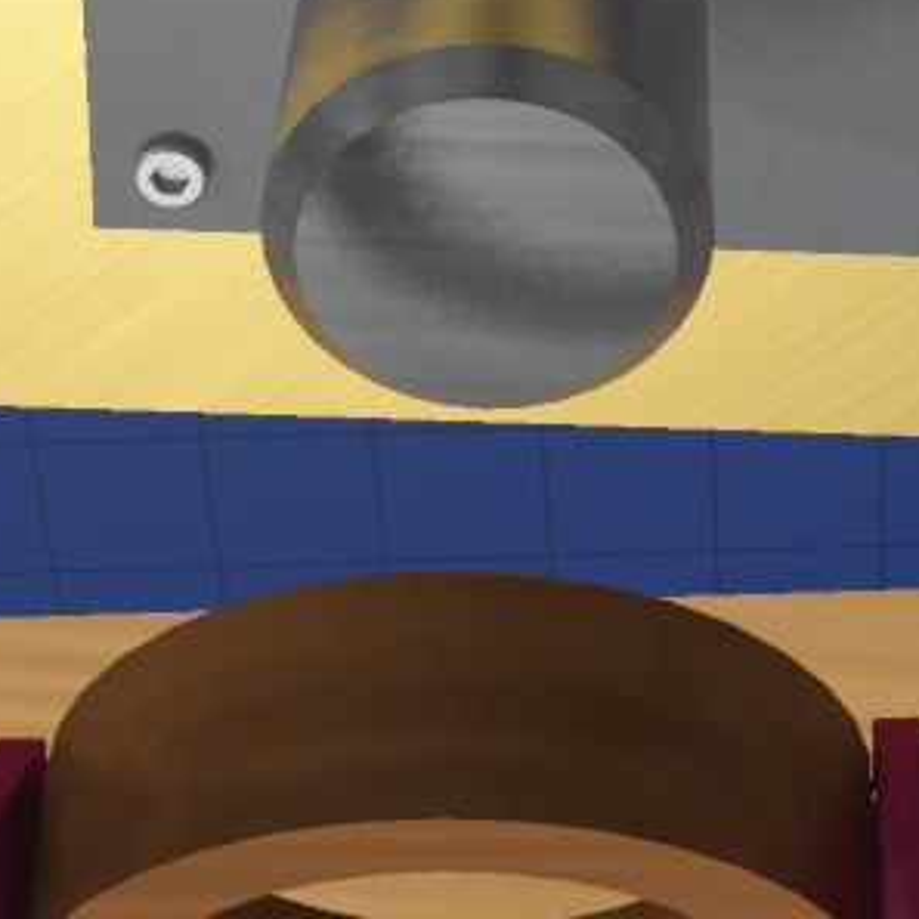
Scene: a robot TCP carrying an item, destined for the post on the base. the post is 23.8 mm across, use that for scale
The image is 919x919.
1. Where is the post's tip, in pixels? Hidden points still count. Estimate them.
(486, 256)

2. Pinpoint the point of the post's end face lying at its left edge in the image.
(295, 245)

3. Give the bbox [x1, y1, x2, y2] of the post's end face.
[296, 99, 676, 404]

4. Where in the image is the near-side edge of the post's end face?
(496, 99)

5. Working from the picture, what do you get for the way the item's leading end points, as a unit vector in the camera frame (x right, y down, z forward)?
[-0.01, -0.69, 0.73]

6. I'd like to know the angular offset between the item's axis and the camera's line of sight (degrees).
63

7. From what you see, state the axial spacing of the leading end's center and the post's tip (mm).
35.8

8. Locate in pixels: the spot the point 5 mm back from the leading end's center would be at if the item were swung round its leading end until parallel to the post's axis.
(456, 883)

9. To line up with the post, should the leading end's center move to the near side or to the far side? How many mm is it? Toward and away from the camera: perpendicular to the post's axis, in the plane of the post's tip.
0.8 mm to the far side

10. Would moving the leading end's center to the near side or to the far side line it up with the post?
far side

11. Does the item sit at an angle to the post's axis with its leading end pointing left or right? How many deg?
2° left

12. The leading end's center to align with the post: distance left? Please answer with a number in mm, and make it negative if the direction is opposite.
0.6

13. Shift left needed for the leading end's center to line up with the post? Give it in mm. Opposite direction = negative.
0.6

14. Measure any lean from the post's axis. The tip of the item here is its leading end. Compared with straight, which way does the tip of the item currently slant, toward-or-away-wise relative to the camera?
Toward the camera

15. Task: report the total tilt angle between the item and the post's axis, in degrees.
16
